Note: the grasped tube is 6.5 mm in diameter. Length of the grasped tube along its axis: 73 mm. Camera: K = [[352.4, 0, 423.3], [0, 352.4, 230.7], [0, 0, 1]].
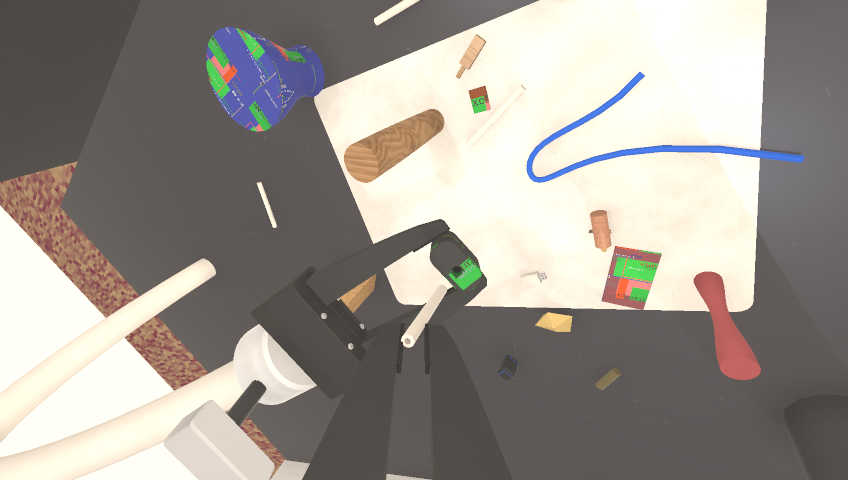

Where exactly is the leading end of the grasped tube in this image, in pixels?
(442, 289)

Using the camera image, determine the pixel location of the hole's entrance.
(457, 271)

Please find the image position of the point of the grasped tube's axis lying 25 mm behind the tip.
(432, 303)

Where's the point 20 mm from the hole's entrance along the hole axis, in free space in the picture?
(458, 284)

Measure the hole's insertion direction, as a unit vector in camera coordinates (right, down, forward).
[0.06, -0.27, 0.96]

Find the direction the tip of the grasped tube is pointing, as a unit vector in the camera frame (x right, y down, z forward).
[0.27, -0.18, 0.95]

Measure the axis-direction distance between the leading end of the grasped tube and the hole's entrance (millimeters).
8.0

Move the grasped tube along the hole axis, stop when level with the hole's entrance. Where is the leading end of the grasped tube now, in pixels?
(442, 284)

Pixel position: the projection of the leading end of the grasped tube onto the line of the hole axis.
(457, 276)

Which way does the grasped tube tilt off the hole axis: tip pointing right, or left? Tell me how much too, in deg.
12° right

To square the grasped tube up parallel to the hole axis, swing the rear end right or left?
Right

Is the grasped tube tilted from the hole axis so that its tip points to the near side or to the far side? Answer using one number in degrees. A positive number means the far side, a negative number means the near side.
6

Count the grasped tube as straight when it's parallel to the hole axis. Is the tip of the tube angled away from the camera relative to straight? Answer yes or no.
yes

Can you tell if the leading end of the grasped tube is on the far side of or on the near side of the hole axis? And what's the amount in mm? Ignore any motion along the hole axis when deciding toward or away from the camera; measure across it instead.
9.1 mm to the far side

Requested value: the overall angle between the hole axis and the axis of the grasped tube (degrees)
13
